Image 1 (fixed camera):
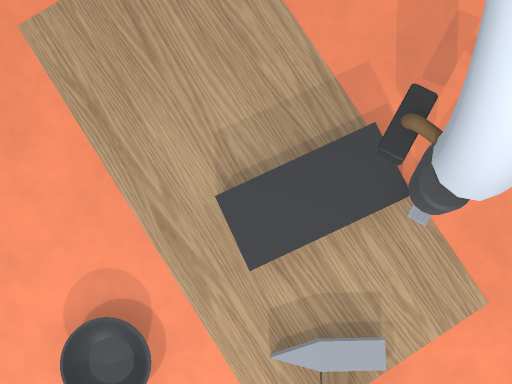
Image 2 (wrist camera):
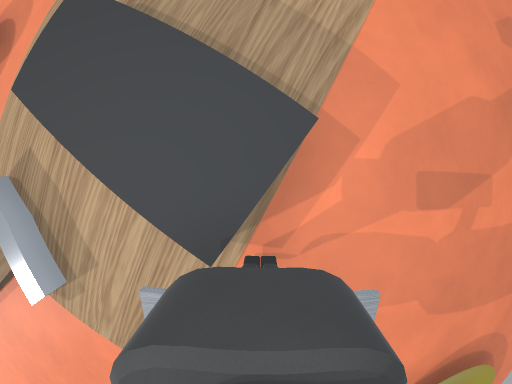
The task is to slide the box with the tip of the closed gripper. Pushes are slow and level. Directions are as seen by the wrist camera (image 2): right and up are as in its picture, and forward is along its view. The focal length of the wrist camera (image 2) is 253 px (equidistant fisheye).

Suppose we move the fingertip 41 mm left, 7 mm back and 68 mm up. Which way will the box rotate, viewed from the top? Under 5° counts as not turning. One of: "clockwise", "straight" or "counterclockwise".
straight
